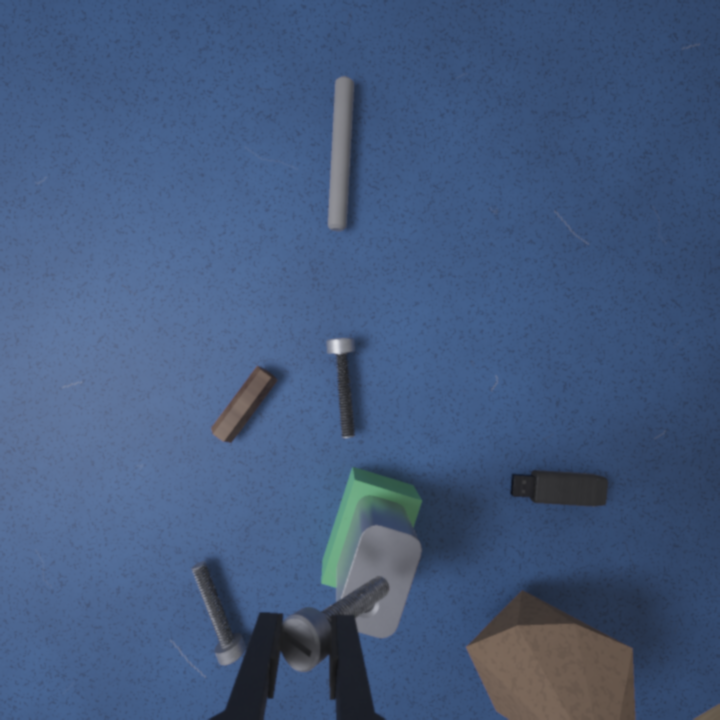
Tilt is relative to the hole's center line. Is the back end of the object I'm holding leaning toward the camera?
Yes.
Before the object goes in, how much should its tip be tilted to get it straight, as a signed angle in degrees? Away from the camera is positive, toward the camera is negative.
-14.4°
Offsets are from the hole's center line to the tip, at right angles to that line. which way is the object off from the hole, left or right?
right
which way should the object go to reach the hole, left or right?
left
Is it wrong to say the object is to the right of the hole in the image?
No
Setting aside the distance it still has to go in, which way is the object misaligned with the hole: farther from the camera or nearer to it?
Nearer
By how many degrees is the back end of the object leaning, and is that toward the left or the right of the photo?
30.9°, toward the left.
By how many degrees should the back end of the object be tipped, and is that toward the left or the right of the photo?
30.9°, toward the right.
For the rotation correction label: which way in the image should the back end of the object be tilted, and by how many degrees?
Right, 30.9°
